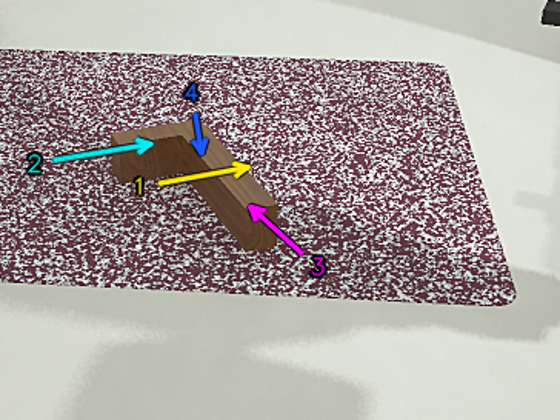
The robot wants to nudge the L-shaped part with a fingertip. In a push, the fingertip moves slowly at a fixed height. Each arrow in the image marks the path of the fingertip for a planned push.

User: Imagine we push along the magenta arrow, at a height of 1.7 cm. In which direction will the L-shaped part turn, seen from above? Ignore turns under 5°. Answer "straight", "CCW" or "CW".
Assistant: straight
